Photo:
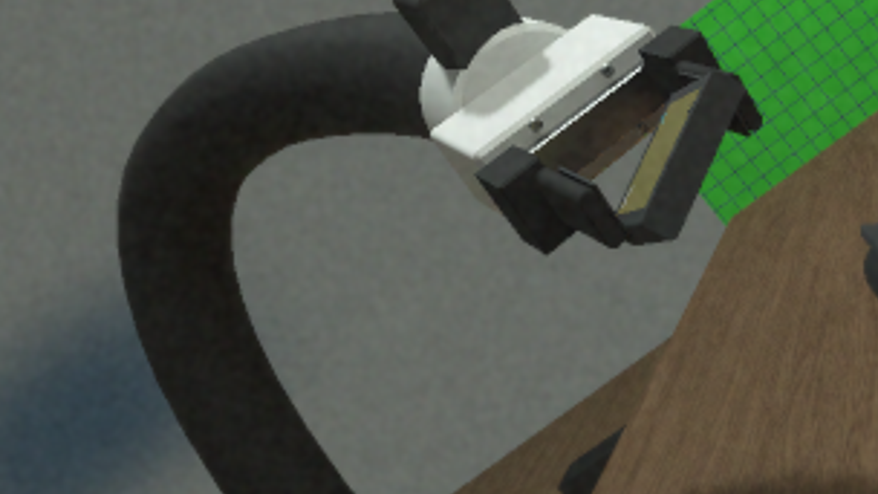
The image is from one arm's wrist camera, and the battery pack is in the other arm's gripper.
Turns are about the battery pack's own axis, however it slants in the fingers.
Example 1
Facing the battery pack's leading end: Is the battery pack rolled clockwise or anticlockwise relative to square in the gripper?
Anticlockwise
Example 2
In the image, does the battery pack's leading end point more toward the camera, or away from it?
Toward
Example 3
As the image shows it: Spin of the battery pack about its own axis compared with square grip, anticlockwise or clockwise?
Anticlockwise
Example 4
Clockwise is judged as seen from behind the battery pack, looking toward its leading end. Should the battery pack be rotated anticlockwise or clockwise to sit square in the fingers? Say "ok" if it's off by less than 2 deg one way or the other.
Anticlockwise
